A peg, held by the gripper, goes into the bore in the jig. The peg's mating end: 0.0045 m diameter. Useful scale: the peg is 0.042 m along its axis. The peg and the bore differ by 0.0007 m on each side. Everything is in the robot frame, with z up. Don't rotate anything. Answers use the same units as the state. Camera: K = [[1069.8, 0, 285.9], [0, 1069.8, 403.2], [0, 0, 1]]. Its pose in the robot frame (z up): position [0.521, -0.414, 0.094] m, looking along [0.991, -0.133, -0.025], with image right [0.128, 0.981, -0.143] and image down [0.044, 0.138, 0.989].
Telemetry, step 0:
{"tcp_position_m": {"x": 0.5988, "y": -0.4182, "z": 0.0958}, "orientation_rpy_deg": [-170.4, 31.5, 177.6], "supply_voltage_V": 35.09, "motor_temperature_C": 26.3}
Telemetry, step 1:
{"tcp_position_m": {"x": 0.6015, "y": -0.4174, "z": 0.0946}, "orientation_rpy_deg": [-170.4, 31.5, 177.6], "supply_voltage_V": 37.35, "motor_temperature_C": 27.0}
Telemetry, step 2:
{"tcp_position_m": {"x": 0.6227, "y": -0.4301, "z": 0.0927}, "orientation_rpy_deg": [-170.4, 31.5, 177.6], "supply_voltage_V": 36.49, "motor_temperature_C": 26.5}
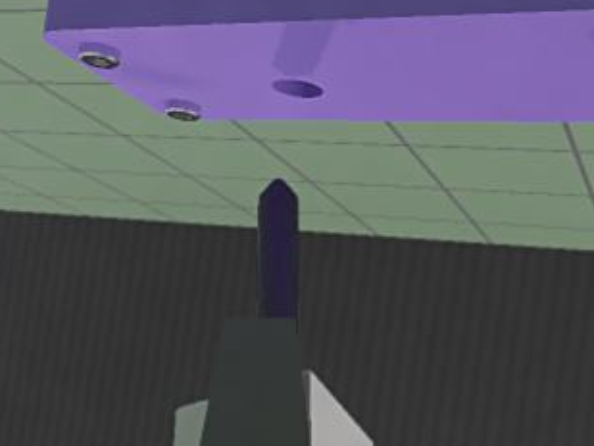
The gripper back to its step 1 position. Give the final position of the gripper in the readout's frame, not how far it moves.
{"x": 0.6015, "y": -0.4174, "z": 0.0946}
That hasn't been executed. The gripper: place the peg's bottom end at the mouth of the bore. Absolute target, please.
{"x": 0.6228, "y": -0.4295, "z": 0.0819}
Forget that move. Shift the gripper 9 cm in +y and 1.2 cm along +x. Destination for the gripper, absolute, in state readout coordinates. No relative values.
{"x": 0.6347, "y": -0.3401, "z": 0.0927}
